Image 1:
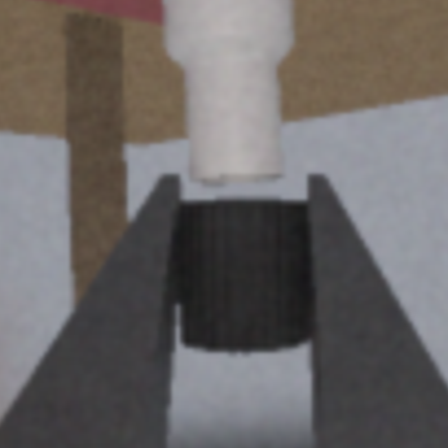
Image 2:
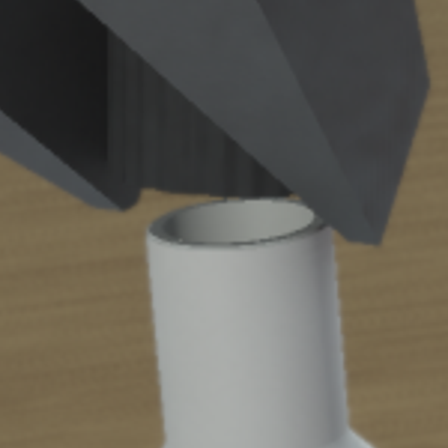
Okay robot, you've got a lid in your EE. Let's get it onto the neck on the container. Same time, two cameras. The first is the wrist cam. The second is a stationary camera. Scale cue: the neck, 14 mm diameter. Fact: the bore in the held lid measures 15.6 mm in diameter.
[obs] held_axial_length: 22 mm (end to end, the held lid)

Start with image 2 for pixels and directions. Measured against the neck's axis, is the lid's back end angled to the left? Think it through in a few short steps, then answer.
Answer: Leading end at x=236, y=173
10 mm back along its center line: x=238, y=42
If it were straight, that would be at x=224, y=44
The difference has a component of 13.5 px to the right
At about 13.4 px/mm, that's 13.5 / 13.4 = 1.0 mm
Its back end leans asin(1.0 / 10) = 6° that way, so its leading end points to the left
Answer: no
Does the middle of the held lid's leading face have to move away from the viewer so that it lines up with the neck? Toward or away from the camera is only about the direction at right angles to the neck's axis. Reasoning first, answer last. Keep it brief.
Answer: Image 2: leading end at x=236, y=173, neck at x=238, y=221
Image 1: leading end at x=243, y=201, neck at x=237, y=179
Let g be the gap along the axis, d the offset away from image 2's camera, and s the offset to the right in image 2
s ≈ 0.2 mm
In image 2 it looks 3.6 mm out along the axis: 0.96 g + 0.27 d = 3.6
In image 1 it looks 0.7 mm across the axis (right is positive): 0.52 d - 0.86 s = 0.7
Solving: g = 3.3 mm, d = 1.7 mm
Answer: no
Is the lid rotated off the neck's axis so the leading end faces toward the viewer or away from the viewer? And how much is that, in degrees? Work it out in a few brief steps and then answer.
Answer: Leading end at x=236, y=173
10 mm back along its center line: x=238, y=42
If it were straight, that would be at x=224, y=44
The difference has a component of 2.3 px away from the viewer
At about 3.12 px/mm, that's 2.3 / 3.12 = 0.7 mm
Its back end leans asin(0.7 / 10) = 4° that way, so its leading end points toward the viewer
Answer: 4 degrees toward
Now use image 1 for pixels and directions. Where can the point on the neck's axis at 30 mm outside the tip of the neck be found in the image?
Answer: x=248, y=377
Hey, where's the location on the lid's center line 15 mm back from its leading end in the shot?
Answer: x=243, y=299
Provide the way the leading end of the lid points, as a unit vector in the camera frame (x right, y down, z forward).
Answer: [-0.01, -0.99, 0.16]
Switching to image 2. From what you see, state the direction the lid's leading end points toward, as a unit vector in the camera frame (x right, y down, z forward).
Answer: [-0.04, 0.96, 0.26]
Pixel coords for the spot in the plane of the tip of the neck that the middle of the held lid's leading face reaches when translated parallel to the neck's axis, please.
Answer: x=239, y=215
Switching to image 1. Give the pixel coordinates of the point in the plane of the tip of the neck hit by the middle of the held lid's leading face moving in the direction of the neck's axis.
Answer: x=241, y=180
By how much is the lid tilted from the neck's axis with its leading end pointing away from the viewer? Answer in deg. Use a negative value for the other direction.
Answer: -7
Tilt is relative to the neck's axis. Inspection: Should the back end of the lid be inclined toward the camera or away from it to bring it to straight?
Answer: The back end should be inclined 7° toward the camera.
